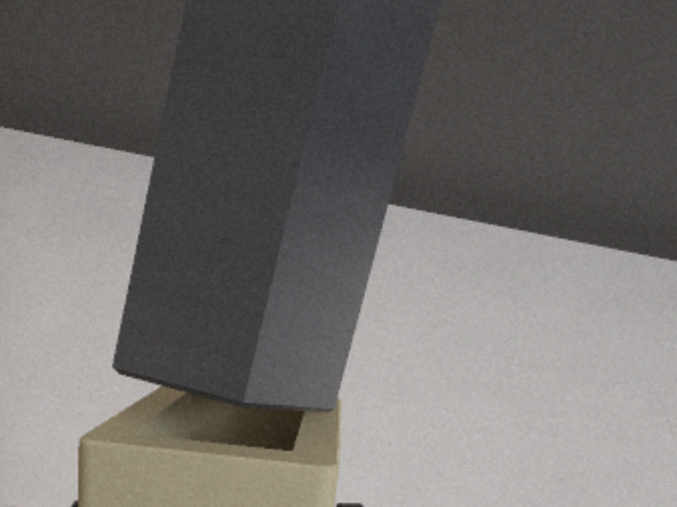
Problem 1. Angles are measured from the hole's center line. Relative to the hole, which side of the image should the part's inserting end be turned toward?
Right
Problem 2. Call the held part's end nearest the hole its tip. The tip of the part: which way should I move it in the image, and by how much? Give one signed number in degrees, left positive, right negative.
-8.9°
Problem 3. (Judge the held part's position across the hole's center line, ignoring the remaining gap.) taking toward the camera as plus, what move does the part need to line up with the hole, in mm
-5.0 mm
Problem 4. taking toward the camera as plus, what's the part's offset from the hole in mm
+5.0 mm
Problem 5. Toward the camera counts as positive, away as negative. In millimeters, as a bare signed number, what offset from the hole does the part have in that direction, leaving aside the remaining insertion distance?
5.0
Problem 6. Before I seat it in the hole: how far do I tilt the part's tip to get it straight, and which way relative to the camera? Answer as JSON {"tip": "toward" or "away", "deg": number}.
{"tip": "away", "deg": 6.5}
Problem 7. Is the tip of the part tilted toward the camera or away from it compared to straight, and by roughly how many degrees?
Toward the camera, 6.5°
